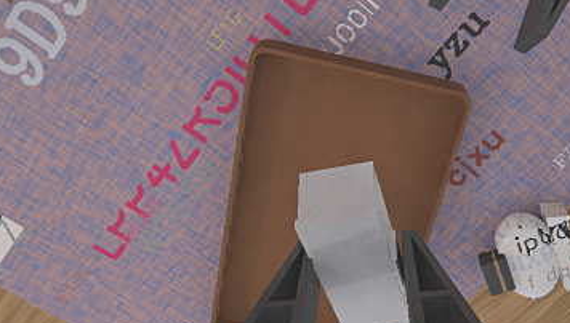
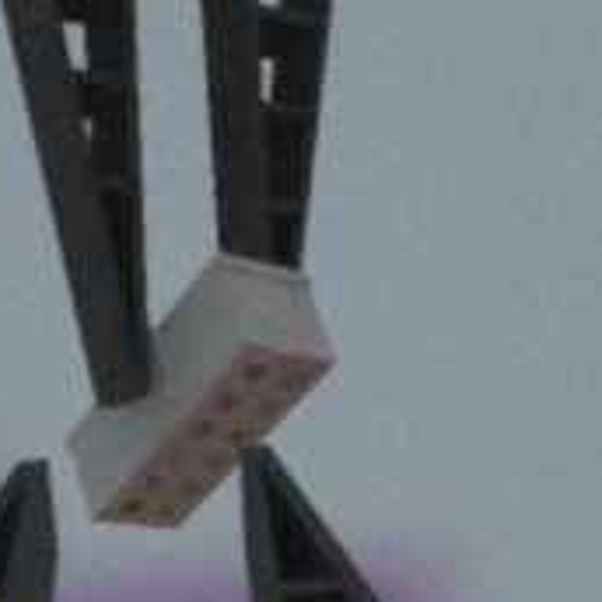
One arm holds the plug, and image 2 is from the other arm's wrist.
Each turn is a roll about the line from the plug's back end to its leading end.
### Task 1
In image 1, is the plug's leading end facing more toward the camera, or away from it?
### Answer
Away
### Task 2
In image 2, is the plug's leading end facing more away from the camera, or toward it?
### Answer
Toward
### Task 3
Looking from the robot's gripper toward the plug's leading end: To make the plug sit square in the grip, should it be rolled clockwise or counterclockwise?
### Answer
Clockwise
